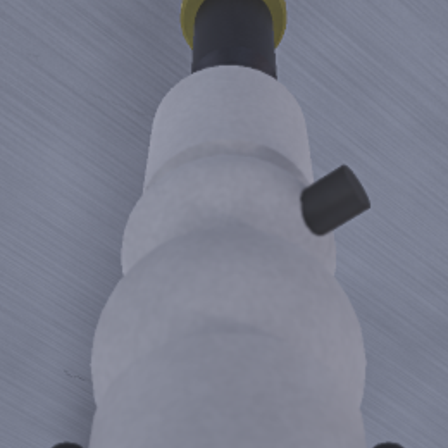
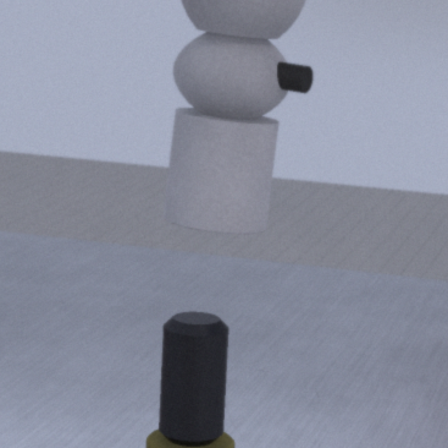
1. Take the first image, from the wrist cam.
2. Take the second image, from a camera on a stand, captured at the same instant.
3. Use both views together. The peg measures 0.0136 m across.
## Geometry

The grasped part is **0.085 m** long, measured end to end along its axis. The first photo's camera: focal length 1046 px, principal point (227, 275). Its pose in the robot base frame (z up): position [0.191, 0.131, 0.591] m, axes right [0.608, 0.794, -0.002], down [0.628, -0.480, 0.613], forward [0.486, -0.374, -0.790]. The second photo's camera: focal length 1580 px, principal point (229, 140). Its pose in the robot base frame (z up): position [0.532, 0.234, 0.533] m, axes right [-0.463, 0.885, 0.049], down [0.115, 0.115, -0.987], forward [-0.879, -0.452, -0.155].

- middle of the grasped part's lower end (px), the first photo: (229, 137)
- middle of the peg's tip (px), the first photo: (234, 92)
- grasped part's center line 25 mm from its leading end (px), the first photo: (228, 230)
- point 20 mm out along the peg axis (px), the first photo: (234, 160)
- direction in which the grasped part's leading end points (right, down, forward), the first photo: [0.00, -0.55, 0.84]
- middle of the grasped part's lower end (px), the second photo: (214, 223)
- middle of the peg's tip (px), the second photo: (196, 318)
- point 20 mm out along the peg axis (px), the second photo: (200, 223)
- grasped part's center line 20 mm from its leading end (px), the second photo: (225, 127)
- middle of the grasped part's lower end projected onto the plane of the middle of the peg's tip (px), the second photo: (209, 315)
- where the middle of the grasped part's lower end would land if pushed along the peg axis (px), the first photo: (229, 72)
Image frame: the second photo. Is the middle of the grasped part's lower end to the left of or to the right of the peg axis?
right
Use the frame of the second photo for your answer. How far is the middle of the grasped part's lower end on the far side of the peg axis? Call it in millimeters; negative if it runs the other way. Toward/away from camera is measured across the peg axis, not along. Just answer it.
2.1
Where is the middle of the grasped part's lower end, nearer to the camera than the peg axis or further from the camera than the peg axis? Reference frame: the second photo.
further
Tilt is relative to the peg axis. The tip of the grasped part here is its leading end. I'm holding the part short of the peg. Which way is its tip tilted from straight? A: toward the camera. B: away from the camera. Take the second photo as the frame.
A
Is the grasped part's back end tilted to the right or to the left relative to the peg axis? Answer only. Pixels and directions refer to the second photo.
right
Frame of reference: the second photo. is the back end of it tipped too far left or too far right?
right
